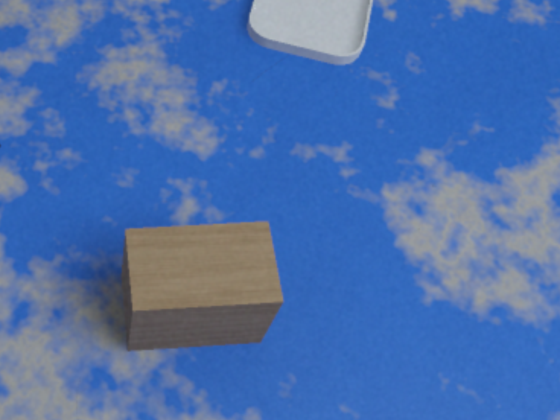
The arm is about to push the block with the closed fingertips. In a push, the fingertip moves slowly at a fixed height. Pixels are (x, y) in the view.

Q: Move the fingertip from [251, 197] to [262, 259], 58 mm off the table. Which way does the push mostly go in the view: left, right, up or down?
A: down

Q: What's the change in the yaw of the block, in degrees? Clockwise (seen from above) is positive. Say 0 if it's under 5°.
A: 33
